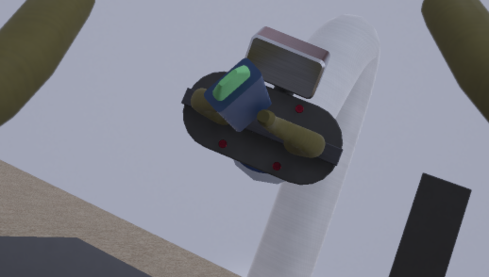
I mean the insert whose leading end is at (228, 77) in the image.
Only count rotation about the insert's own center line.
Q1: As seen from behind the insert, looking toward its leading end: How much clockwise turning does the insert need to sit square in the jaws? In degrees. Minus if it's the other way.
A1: 26
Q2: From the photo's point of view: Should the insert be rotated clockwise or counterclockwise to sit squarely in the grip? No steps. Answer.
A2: counterclockwise
